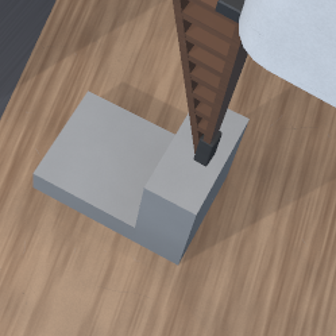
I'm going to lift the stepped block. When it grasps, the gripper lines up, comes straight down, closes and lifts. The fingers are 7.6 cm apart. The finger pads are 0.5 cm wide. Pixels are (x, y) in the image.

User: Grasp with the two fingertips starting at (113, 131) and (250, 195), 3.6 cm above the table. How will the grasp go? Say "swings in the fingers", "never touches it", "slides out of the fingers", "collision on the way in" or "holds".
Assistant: holds
